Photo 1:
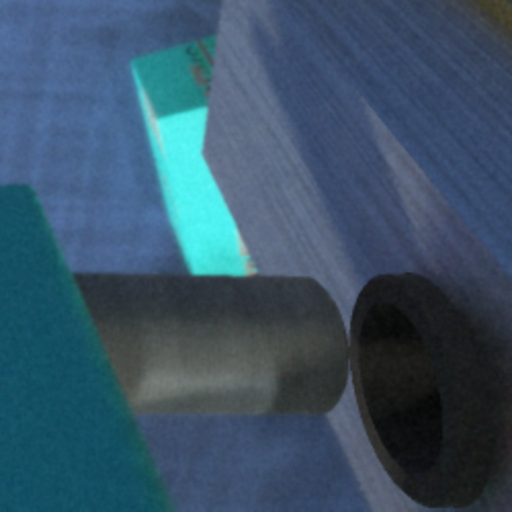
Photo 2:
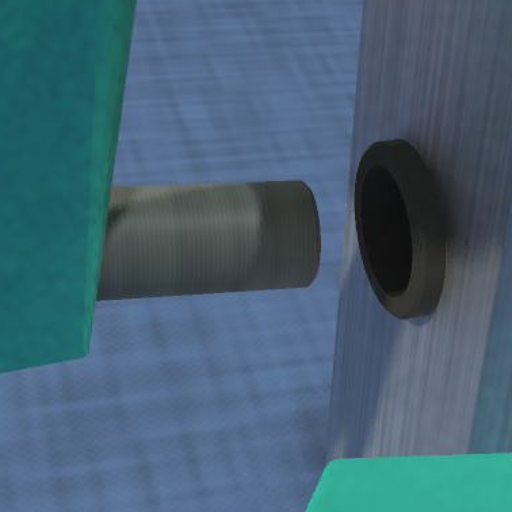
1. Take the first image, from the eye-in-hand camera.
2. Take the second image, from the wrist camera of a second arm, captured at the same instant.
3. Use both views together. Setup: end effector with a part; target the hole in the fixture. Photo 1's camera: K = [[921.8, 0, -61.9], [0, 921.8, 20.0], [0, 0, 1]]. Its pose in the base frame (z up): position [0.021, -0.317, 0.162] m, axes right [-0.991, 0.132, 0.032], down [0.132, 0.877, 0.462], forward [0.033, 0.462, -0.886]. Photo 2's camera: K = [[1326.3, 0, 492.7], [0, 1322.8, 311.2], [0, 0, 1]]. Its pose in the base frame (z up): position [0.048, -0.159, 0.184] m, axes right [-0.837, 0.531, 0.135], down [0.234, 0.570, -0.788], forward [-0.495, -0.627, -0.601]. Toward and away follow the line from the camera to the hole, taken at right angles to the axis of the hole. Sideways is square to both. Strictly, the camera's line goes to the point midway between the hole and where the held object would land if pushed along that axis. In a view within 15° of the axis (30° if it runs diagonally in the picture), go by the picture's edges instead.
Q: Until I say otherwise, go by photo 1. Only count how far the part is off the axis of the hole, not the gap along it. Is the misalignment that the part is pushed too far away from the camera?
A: No
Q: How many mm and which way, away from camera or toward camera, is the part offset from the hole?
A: 2 mm toward the camera.
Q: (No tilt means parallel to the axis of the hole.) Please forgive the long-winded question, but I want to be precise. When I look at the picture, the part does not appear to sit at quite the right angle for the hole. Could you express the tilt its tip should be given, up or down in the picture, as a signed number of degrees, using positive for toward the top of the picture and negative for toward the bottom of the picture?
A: +2°
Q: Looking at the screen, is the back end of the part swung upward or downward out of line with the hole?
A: upward
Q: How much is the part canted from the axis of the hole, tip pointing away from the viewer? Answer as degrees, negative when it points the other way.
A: 6
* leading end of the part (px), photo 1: x=317, y=343
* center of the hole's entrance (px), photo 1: x=397, y=386
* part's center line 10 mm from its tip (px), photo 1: x=199, y=342
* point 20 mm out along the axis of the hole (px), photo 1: x=154, y=395
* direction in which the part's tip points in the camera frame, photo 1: [0.99, 0.05, 0.11]
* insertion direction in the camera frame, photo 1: [1.00, -0.03, 0.02]
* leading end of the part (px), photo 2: x=308, y=233
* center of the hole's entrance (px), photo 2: x=385, y=231
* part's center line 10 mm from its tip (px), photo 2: x=206, y=238
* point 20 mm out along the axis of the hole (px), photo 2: x=184, y=262
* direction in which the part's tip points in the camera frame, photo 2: [0.93, -0.07, 0.37]
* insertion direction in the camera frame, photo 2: [0.89, -0.17, 0.42]
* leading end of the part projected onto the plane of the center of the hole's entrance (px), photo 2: x=371, y=224
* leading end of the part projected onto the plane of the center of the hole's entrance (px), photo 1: x=398, y=340
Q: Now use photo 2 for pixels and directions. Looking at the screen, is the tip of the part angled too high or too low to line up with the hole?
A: Too low
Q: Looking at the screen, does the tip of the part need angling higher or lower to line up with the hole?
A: Higher
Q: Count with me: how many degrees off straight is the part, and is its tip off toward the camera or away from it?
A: 3 degrees, toward the camera.
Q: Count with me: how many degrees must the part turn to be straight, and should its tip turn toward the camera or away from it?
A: 3 degrees, away from the camera.
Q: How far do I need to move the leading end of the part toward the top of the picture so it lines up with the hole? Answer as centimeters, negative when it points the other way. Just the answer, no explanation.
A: -0.1
